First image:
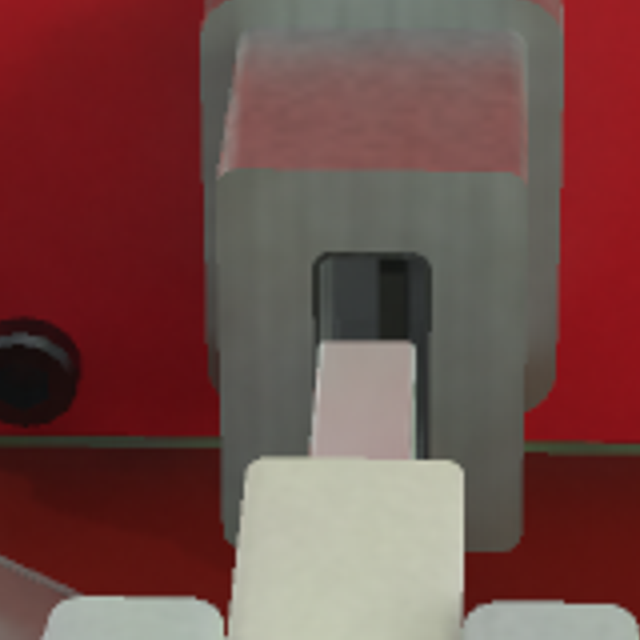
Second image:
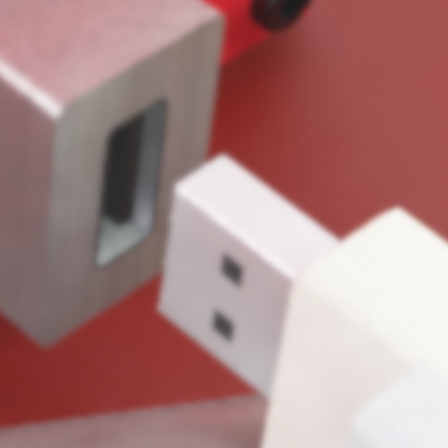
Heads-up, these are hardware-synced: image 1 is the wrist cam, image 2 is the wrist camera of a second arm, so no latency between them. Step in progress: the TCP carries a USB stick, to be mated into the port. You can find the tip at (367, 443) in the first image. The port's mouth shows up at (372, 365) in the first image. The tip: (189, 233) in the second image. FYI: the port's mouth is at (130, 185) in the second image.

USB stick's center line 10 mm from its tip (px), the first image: (358, 593)
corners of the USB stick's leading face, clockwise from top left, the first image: (319, 337), (415, 339), (414, 545), (320, 544)
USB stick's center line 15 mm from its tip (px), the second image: (358, 365)
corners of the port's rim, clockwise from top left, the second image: (109, 133), (165, 99), (149, 234), (96, 268)
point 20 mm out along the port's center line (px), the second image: (352, 357)
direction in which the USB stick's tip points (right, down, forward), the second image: [-0.69, -0.55, 0.47]
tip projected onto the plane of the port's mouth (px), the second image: (130, 187)
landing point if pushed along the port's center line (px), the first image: (372, 368)

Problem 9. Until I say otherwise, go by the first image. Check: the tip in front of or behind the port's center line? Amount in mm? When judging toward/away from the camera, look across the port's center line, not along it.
behind, 0.2 mm

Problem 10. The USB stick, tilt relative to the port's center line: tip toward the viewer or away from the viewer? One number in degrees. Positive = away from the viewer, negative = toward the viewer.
0
